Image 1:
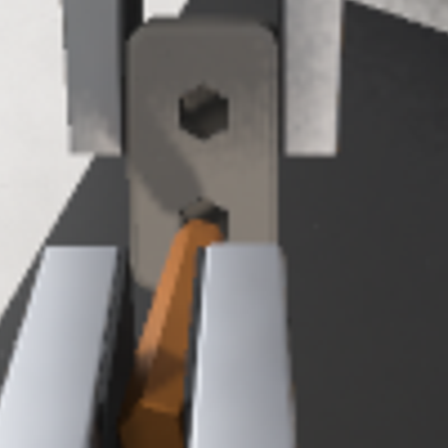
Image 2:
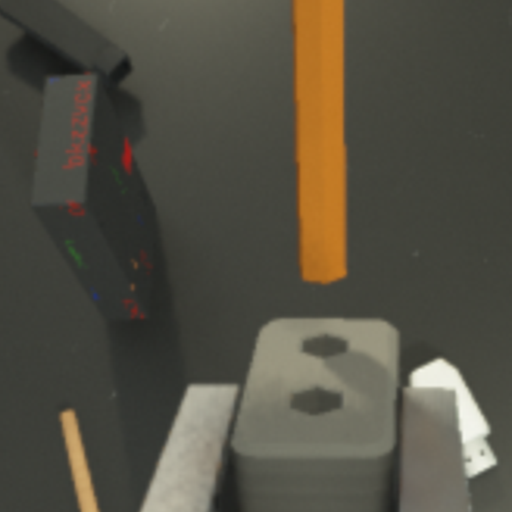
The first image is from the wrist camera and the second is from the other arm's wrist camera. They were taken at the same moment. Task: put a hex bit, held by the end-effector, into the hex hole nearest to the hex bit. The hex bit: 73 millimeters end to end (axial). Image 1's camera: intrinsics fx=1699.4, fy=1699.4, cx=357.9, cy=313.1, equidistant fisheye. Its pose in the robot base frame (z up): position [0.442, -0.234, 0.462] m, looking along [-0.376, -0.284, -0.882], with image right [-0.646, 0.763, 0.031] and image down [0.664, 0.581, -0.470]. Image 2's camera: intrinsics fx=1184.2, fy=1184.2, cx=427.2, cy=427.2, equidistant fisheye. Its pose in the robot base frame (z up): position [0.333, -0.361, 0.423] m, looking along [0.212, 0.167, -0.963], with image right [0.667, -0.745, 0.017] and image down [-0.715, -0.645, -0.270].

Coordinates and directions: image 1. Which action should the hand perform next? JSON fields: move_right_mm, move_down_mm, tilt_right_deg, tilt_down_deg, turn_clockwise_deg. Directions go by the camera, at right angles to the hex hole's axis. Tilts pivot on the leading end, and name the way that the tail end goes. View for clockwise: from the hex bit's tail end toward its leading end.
{"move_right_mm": 0.0, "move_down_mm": 0.0, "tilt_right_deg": 0, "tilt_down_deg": 0, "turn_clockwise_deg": 13}
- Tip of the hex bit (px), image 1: (200, 243)
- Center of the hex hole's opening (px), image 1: (204, 226)
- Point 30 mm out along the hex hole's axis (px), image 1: (190, 282)
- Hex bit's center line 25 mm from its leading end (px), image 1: (187, 292)
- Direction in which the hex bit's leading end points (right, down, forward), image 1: [-0.04, -0.26, 0.97]
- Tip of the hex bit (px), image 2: (322, 274)
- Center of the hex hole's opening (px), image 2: (324, 344)
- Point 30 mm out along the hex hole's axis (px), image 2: (319, 127)
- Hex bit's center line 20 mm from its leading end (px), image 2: (319, 126)
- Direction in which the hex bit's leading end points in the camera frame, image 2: [-0.02, 0.85, 0.52]
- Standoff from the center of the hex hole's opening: 10.1 mm
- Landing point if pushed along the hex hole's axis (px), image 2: (324, 344)
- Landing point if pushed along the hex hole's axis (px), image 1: (204, 226)
